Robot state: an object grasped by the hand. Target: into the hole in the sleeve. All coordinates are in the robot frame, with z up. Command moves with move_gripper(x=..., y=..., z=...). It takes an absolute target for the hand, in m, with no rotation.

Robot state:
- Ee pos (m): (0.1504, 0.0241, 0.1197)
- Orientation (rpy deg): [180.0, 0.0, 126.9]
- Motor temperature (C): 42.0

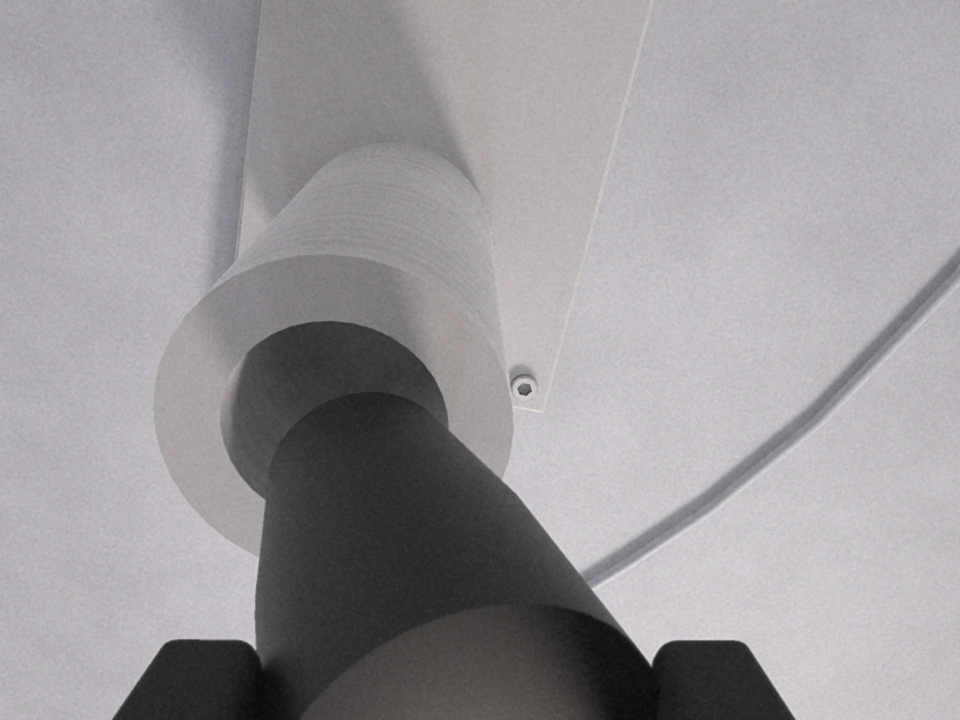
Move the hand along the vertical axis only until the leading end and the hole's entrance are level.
move_gripper(x=0.1504, y=0.0241, z=0.1142)

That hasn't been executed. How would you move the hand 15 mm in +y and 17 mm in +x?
move_gripper(x=0.1674, y=0.0391, z=0.1197)
